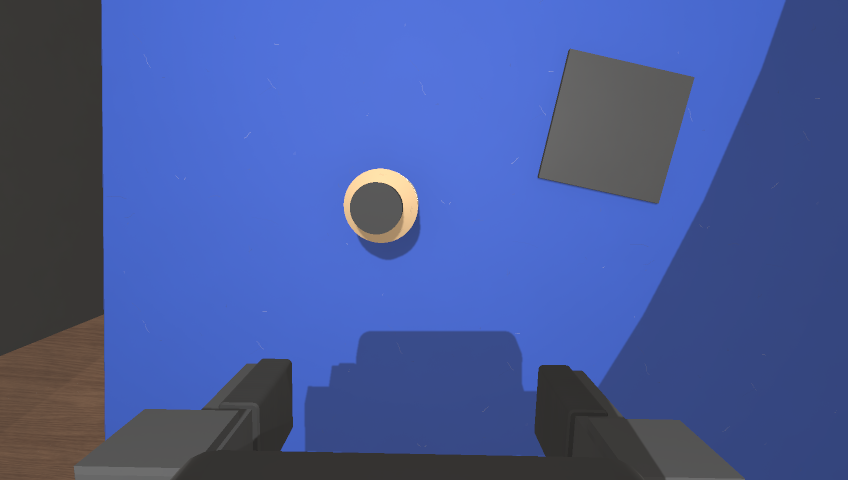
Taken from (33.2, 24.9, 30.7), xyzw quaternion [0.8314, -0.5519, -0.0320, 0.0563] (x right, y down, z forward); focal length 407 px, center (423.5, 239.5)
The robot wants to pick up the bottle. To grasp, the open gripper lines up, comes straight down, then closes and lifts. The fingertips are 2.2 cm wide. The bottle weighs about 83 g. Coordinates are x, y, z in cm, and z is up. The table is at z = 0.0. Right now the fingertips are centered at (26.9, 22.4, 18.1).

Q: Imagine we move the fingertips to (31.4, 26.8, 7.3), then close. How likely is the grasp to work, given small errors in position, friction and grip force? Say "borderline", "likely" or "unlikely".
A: likely
